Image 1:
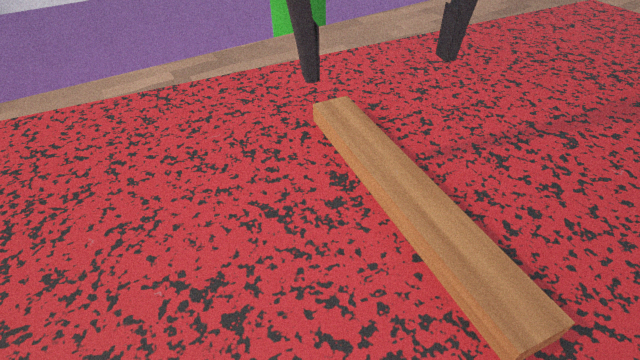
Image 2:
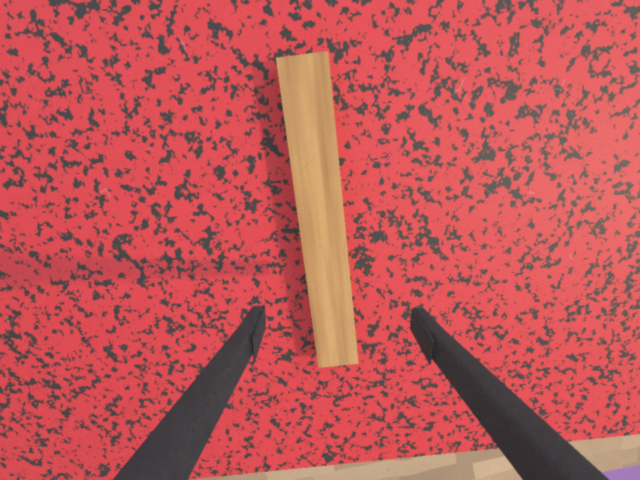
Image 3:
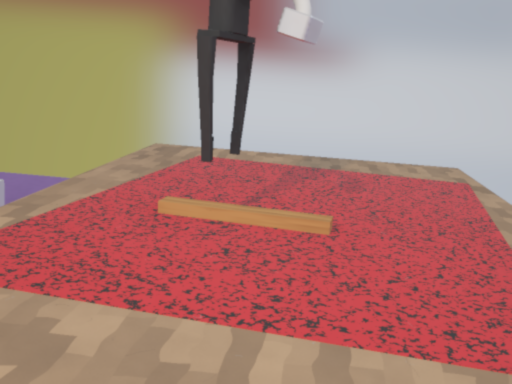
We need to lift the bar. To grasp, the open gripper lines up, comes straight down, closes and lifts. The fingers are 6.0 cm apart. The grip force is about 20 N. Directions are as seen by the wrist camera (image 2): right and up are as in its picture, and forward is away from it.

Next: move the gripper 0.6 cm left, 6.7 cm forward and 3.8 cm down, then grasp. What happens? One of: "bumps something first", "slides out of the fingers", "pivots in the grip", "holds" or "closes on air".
holds
